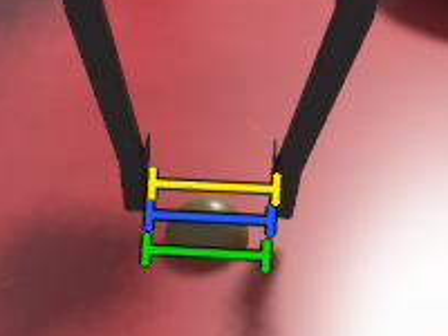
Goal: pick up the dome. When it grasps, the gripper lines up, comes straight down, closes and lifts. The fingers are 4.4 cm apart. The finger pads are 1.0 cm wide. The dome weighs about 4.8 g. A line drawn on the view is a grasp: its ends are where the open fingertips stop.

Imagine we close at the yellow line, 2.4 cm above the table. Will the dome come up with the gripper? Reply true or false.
false
